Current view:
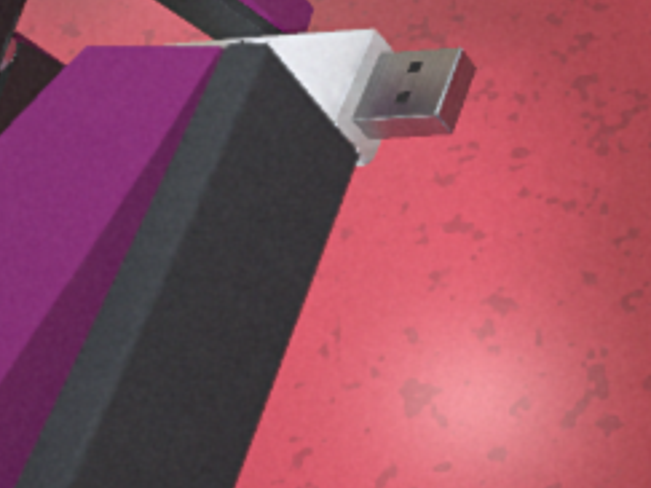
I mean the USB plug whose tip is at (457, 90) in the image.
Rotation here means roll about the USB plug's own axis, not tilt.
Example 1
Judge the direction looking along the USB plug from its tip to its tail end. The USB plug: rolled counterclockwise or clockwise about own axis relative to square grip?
Clockwise
